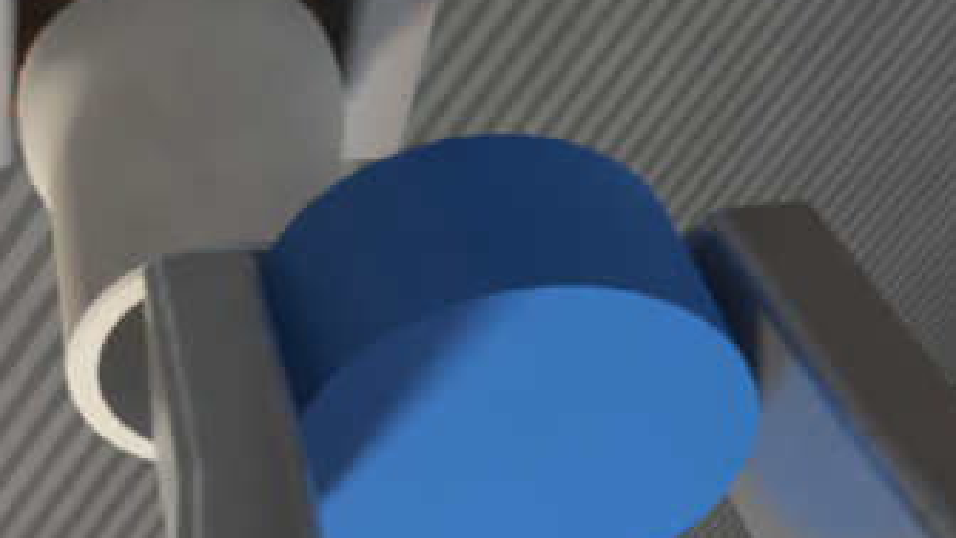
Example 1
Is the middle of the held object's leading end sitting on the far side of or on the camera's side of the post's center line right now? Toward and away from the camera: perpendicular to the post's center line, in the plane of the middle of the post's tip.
camera's side
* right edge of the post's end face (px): [392, 327]
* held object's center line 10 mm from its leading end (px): [510, 430]
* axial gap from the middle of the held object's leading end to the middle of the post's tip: 0 mm
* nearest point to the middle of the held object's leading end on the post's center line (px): [231, 367]
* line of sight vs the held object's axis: 47.2°
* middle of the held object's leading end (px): [460, 292]
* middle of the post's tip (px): [230, 365]
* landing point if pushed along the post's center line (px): [459, 290]
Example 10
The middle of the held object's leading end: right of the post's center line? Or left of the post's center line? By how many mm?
right, 14 mm
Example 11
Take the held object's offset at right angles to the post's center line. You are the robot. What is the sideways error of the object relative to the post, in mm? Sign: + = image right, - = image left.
+14 mm
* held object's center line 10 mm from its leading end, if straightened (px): [510, 430]
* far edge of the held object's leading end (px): [489, 426]
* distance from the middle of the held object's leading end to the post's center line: 14 mm
